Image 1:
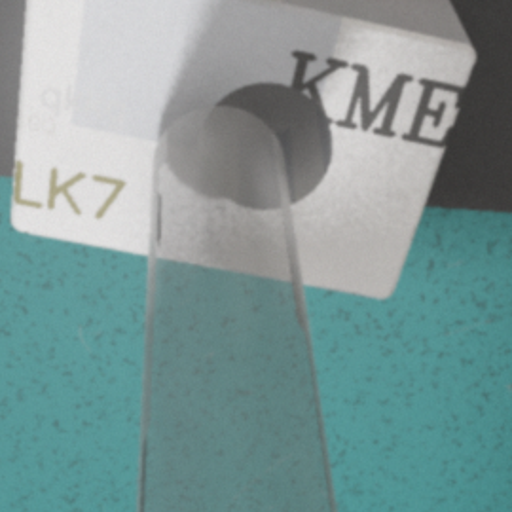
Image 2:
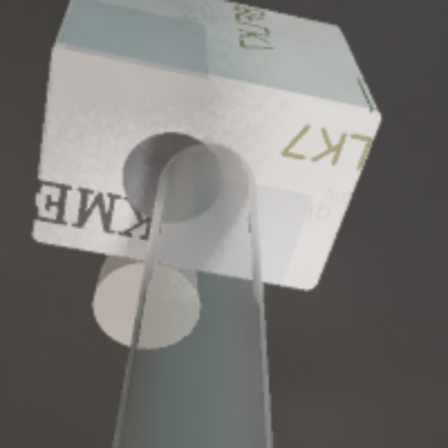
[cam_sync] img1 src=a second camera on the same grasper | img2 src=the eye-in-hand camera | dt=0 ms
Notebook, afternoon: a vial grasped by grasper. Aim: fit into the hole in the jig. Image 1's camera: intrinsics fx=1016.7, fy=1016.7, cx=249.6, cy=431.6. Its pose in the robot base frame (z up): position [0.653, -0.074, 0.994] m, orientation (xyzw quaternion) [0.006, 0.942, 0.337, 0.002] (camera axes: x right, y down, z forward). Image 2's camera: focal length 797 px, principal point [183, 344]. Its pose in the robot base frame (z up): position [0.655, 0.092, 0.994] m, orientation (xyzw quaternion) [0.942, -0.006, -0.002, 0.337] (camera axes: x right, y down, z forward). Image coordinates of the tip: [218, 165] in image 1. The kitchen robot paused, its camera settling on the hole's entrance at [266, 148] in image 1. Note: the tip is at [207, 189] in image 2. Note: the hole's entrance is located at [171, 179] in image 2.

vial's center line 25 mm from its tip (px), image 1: [222, 243]
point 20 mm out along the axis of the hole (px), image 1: [267, 200]
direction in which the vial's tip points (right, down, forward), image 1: [-0.05, -0.68, 0.73]
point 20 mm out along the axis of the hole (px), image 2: [170, 222]
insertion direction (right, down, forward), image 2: [0.00, -0.63, 0.77]
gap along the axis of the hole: 5.9 mm
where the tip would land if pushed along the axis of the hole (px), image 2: [206, 177]
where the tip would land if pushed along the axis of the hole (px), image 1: [219, 151]
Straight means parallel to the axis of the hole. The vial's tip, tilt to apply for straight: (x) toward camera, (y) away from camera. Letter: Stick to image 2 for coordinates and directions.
x
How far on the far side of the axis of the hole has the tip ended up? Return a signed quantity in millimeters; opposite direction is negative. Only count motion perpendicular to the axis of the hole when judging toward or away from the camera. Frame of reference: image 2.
-0.4
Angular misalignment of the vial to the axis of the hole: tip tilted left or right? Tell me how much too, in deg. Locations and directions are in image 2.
3° right
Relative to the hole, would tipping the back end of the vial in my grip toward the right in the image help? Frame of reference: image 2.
Yes
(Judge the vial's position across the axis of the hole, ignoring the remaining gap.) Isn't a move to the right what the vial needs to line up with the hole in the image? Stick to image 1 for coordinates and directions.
Yes
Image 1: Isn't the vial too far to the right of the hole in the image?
No
